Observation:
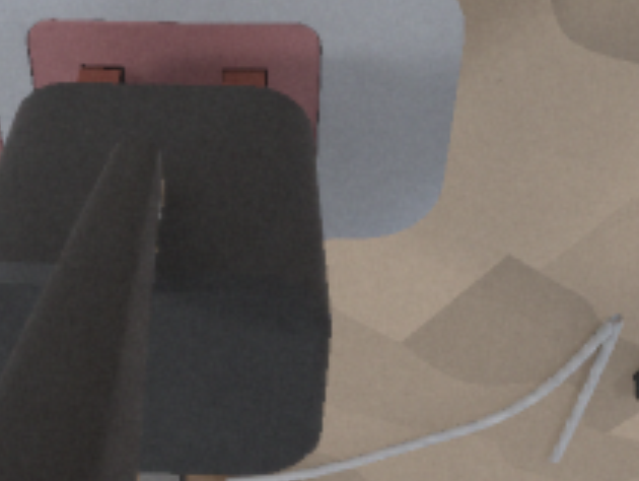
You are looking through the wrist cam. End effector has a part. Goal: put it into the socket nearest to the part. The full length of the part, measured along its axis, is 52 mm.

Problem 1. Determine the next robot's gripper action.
It's lined up and straight, so guide it straight in.

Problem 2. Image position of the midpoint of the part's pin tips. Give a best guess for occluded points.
(175, 127)

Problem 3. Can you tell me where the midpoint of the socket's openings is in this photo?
(176, 127)

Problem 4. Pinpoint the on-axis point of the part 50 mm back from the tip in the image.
(145, 384)

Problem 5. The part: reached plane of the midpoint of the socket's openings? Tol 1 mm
yes

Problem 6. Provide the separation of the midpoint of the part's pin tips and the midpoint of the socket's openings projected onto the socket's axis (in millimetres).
0.2 mm

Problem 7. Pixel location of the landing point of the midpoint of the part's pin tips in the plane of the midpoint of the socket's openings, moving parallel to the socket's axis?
(175, 126)

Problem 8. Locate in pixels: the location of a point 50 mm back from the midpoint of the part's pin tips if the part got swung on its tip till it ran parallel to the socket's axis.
(142, 384)
